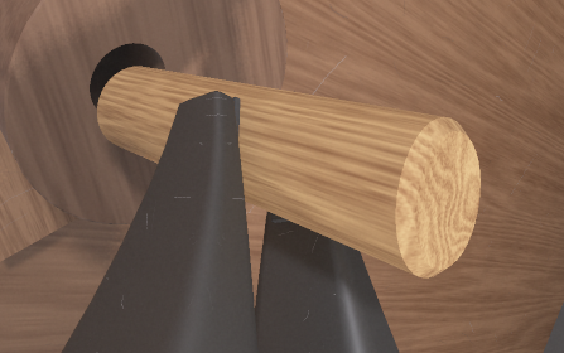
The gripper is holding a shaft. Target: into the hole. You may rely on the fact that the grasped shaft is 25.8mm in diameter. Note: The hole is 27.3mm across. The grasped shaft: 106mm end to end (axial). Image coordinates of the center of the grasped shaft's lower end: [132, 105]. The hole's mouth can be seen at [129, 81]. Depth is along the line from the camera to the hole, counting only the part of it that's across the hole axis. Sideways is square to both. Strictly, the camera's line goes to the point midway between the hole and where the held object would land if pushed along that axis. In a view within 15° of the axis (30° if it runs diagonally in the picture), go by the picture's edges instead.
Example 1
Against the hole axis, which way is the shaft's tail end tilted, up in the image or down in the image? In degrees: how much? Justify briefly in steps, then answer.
Tip at [132, 105]
50 mm back along its center line: [232, 135]
If it were straight, that would be at [217, 181]
The difference has a component of 45.1 px up in the image
At about 4.23 px/mm, that's 45.1 / 4.23 = 10.7 mm
Its tail end leans asin(10.7 / 50) = 12° that way, so its tip points down in the image
Answer: 12° up
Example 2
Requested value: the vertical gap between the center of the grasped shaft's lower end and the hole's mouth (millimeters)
10.9
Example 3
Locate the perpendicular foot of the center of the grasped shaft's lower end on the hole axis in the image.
[143, 93]
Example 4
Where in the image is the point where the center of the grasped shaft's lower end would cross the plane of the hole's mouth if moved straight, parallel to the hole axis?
[119, 94]
